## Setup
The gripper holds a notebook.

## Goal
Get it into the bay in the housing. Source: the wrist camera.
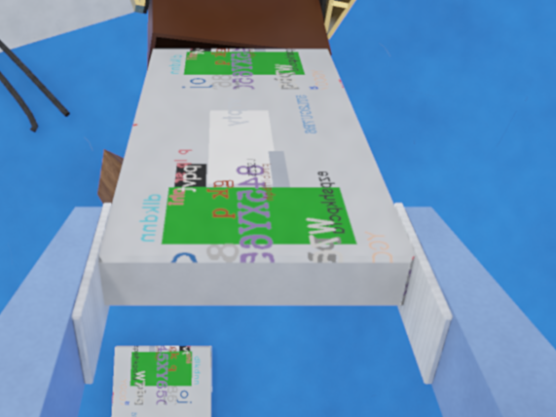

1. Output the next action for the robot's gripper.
Tilt the notebook's back end 22° away from the camera, pivoting on its tip. Twist it 11° clockwise, as seen from its back end. Shift the notebook 3.8 mm away from the camera. Then push it straight in.
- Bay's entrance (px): [239, 62]
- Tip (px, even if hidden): [239, 66]
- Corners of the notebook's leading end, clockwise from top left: [154, 50], [325, 50], [322, 81], [156, 81]
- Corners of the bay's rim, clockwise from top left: [156, 36], [326, 56], [313, 86], [151, 68]
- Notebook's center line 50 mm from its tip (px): [245, 135]
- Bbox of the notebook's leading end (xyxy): [154, 50, 325, 81]
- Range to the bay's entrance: 21.5 cm
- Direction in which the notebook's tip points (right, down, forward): [0.00, -0.56, 0.83]
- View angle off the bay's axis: 43°
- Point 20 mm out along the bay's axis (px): [243, 104]
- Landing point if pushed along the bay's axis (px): [238, 54]
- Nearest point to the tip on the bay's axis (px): [240, 74]
